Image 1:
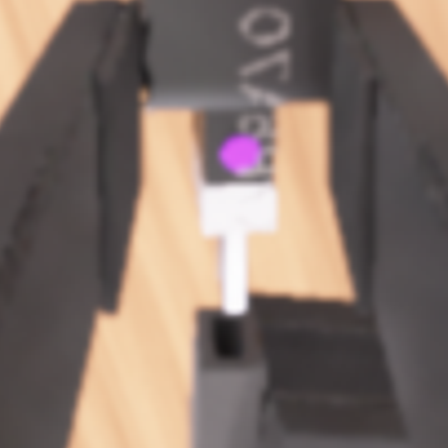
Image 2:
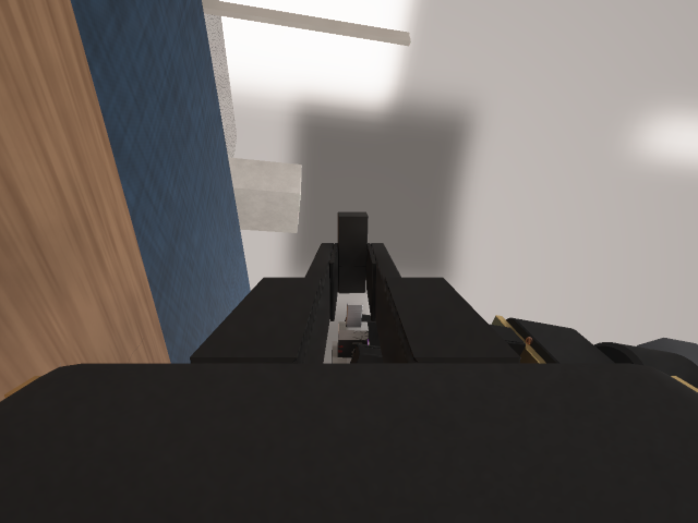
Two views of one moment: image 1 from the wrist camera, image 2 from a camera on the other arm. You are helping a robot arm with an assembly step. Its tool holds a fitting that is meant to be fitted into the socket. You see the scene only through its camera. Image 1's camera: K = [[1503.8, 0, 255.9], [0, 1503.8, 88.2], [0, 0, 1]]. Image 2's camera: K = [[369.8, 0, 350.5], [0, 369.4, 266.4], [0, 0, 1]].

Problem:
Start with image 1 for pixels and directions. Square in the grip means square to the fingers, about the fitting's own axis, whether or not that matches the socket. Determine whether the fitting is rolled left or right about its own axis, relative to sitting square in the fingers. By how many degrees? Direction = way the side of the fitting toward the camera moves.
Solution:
7° right
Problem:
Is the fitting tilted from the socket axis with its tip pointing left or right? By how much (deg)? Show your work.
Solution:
Tip at (231, 293)
30 mm back along its center line: (232, 65)
If it were straight, that would be at (243, 69)
The difference has a component of 11.2 px left
At about 9.06 px/mm, that's 11.2 / 9.06 = 1.2 mm
Its rear end leans asin(1.2 / 30) = 2° that way, so its tip points right
So: 2° right
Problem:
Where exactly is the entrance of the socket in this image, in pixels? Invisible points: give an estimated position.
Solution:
(227, 336)
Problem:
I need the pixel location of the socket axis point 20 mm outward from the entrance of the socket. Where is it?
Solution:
(234, 197)
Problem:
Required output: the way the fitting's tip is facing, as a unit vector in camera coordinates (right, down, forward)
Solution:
[-0.01, 0.90, 0.43]
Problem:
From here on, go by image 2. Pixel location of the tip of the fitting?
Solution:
(354, 303)
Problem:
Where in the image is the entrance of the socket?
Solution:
(351, 289)
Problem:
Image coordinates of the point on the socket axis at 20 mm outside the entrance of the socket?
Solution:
(350, 325)
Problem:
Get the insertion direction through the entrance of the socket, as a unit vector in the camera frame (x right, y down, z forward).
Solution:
[0.02, -0.92, -0.39]
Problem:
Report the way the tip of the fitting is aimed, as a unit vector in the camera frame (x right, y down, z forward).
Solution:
[0.05, -0.90, -0.42]
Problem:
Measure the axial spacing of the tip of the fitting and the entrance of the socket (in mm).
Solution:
7.6
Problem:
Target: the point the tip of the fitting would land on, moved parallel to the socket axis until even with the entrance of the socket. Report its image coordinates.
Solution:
(355, 289)
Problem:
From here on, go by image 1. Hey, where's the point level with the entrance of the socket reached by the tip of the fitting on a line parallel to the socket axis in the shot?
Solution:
(229, 345)
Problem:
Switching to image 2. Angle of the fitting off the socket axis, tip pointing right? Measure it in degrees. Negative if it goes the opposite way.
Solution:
2
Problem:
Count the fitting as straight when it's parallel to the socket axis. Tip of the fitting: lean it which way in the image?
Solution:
Left
